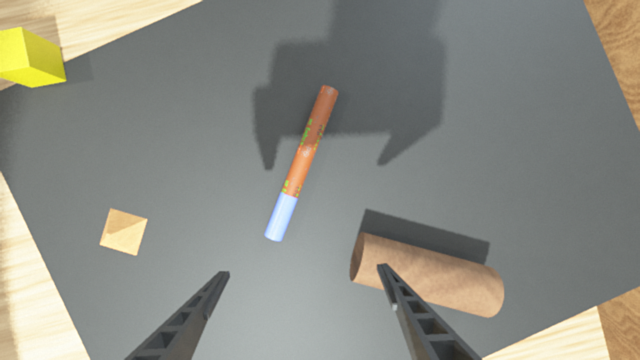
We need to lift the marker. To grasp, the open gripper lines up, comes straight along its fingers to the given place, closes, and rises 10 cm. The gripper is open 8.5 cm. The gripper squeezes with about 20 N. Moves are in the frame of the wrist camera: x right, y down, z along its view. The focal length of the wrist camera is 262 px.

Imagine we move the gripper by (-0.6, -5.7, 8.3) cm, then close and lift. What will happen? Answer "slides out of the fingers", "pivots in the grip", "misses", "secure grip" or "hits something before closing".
secure grip
